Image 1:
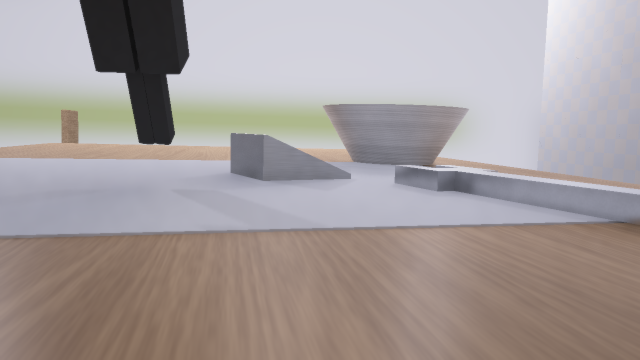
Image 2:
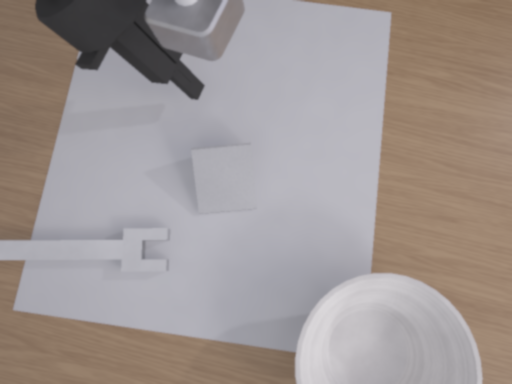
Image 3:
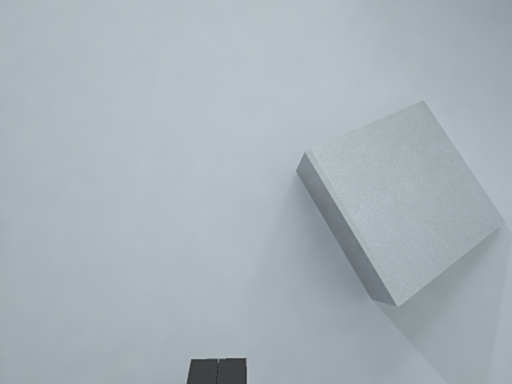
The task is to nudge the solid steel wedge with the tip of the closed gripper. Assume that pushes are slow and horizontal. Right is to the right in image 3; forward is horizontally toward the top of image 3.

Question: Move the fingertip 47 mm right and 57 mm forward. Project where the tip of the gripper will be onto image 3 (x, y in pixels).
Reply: (365, 181)

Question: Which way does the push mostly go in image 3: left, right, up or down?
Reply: up

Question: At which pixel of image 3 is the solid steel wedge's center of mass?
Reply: (388, 202)

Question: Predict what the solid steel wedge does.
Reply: It slides, and turns clockwise by about 20° (seen from above).
